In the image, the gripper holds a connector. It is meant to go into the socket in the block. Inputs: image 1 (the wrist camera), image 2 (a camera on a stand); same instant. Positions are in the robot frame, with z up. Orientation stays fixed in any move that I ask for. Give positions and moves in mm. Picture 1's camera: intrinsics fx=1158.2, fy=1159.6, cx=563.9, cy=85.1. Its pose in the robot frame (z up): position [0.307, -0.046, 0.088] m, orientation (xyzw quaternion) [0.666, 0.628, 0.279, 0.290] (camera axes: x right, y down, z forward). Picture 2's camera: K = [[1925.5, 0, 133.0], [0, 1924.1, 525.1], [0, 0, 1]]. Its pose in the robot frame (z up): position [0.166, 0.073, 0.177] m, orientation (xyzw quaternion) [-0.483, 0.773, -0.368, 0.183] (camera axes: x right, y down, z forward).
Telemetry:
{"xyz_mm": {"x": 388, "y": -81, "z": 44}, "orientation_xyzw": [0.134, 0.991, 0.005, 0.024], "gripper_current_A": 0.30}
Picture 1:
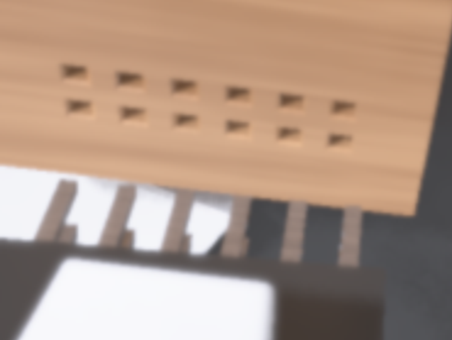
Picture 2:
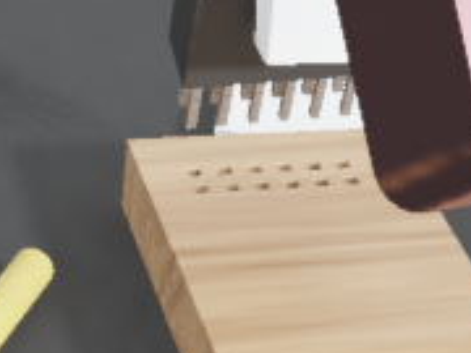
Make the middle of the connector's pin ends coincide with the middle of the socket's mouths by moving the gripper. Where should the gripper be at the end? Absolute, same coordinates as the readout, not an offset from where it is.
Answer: {"x": 385, "y": -83, "z": 33}

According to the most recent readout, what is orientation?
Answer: [0.134, 0.991, 0.005, 0.024]
